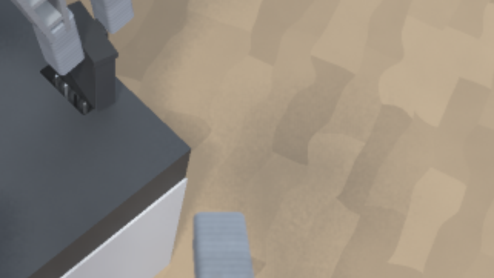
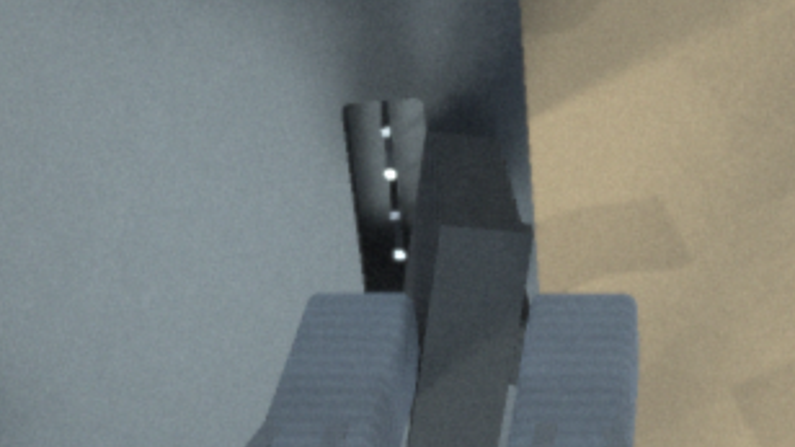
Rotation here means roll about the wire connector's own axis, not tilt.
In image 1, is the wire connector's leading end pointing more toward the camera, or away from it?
Away

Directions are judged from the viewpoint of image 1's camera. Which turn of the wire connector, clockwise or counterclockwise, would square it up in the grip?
Counterclockwise

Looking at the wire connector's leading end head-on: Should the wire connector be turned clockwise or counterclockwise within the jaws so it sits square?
Clockwise
